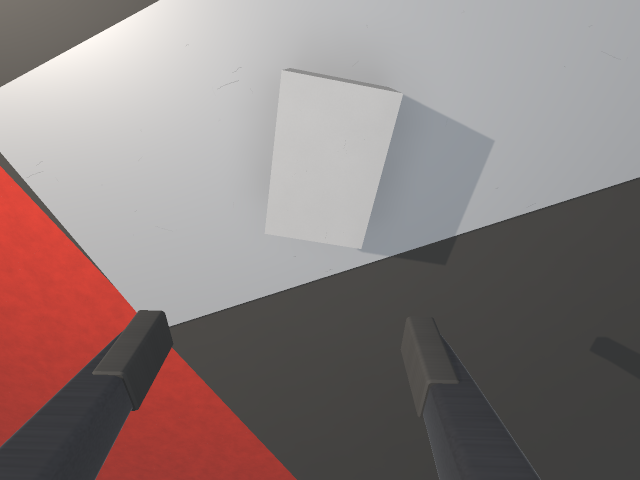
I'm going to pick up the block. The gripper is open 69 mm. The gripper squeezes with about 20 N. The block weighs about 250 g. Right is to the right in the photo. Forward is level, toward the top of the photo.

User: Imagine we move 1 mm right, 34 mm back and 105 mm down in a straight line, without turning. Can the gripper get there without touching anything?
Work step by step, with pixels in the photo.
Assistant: Path of the gripper's tip: (286, 330) to (308, 249)
Height above the table: 163 mm to 57 mm
Nothing is in the way.
Answer: Yes.
